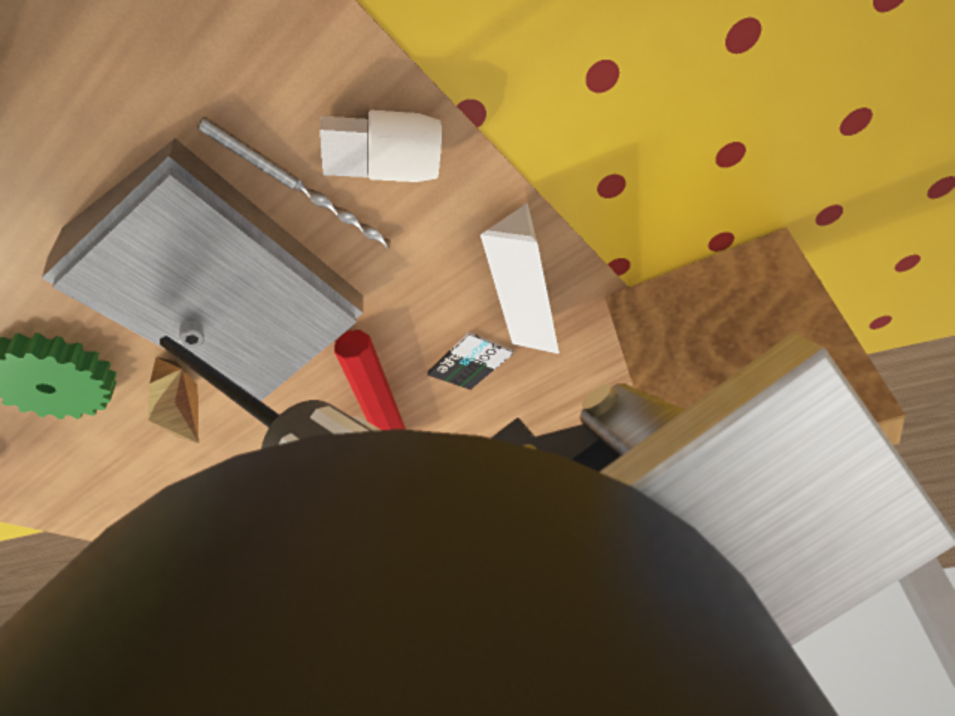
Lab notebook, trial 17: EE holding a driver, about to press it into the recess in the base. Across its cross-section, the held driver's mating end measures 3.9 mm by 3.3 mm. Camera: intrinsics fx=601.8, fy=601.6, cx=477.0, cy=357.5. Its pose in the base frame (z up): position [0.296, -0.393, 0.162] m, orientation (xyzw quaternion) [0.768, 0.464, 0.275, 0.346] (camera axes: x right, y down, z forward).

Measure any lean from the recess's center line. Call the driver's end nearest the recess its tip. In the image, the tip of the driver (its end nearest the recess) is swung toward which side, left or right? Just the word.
left
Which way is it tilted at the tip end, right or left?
left
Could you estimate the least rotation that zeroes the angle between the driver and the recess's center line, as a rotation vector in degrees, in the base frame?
[29, 1, 1]
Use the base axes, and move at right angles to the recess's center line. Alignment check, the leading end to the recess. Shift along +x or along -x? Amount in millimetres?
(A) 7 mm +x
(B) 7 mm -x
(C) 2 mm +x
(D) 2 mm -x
A
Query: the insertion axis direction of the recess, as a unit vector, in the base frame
[0.04, -0.30, -0.95]
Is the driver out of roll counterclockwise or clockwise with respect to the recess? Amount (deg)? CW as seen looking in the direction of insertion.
Hard to tell from this view: somewhere between 30.0 degrees clockwise and 6.0 degrees counterclockwise. A closer look or another angle would help.
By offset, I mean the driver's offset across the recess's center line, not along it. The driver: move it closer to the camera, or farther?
Farther
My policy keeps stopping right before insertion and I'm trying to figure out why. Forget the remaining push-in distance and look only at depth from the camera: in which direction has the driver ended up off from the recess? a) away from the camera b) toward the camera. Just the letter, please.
b
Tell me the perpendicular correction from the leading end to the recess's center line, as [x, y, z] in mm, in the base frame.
[7.3, 3.2, -0.7]
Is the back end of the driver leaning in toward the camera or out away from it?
toward
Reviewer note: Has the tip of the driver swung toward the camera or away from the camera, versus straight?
The tip has swung 21.9° away from the camera.
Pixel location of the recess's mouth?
(191, 339)
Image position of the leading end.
(165, 341)
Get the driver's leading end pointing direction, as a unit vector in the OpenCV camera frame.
[-0.70, -0.28, 0.66]
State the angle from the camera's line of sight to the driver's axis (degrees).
24.0
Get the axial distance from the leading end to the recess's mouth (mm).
5
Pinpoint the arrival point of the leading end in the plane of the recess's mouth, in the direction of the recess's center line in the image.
(165, 332)
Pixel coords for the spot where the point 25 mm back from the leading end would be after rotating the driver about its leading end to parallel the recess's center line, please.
(164, 396)
